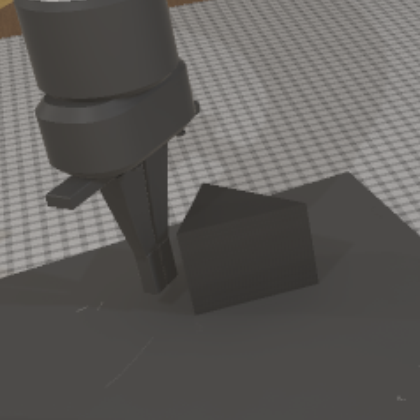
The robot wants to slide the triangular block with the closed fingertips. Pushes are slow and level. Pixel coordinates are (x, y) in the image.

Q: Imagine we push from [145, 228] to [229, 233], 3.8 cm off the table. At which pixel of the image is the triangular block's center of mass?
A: [236, 246]

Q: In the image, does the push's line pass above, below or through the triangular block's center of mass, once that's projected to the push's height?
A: Below it

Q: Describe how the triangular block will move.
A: It slides, and turns counterclockwise by about 30° (seen from above).
